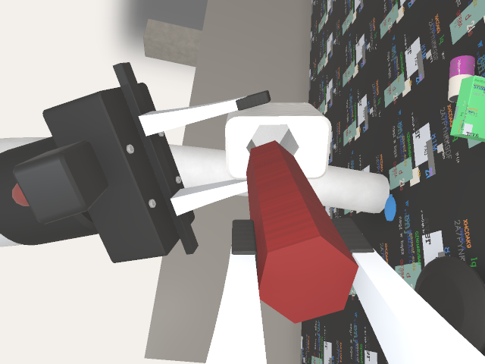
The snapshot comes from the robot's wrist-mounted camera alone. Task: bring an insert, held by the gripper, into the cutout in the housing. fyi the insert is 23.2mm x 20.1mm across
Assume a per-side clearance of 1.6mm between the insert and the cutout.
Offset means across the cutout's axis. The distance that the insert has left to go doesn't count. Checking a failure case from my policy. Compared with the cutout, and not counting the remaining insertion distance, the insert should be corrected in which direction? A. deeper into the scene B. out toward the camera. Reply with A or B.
B
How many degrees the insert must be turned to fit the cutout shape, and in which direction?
19° clockwise
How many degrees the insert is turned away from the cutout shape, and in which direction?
19° counterclockwise
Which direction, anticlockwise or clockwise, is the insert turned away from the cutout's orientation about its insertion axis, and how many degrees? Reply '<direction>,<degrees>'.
anticlockwise,19
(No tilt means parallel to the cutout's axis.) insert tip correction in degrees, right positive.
2
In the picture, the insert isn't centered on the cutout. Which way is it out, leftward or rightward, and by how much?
Leftward, 3.4 mm
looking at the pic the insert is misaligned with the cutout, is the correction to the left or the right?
to the right
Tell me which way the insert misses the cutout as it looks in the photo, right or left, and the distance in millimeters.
Left, 3.4 millimeters
